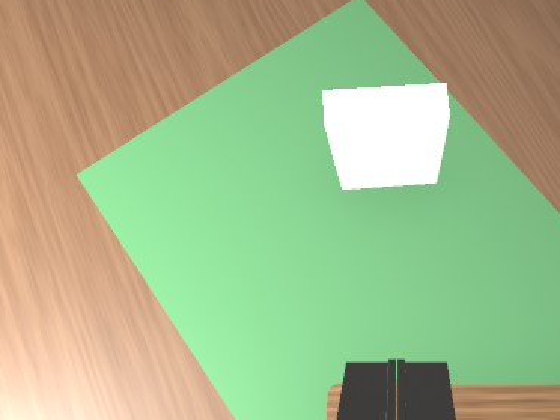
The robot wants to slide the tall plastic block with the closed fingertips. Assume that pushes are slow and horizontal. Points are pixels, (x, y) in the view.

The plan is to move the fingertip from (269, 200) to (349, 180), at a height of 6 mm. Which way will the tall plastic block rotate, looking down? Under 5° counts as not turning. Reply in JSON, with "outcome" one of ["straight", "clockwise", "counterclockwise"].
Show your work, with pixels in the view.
In the view, it goes mostly right.
The center of mass is at (387, 143). Projected to the push's height, it's at (388, 170).
The push's line passes through the center of mass.
Pushing right, through the center of mass, slides it with almost no turn.
Answer: {"outcome": "straight"}
